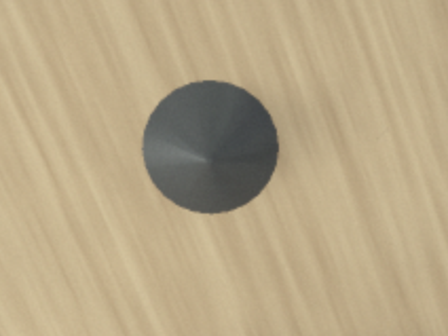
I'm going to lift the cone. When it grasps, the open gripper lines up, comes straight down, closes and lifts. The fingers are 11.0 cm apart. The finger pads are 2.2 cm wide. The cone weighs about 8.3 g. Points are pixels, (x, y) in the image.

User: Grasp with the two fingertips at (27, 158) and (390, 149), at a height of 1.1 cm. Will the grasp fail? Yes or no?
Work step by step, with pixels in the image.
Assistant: Way in: clear.
The fingers overlap it by 0.7 cm from their tips.
They meet a corner or a slope.
That's too steep for friction to hold.
Answer: Yes
